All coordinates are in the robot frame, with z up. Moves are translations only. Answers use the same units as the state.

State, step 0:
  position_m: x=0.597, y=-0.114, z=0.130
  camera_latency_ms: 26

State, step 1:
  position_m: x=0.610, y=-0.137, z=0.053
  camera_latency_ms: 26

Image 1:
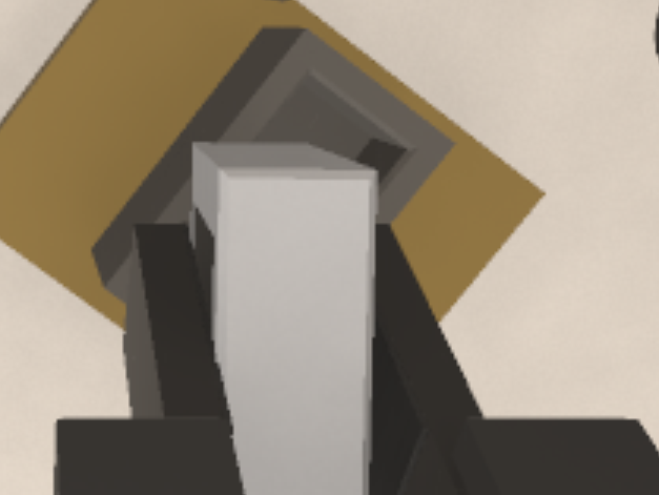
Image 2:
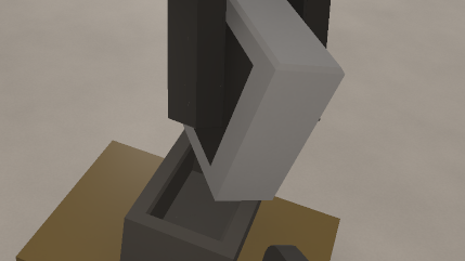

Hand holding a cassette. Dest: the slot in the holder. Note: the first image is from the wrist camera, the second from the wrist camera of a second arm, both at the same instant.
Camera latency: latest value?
26 ms

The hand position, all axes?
x=0.610, y=-0.137, z=0.053

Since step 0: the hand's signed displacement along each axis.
x=0.013, y=-0.023, z=-0.077

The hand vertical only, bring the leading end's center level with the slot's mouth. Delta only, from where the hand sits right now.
x=0.000, y=0.000, z=-0.002
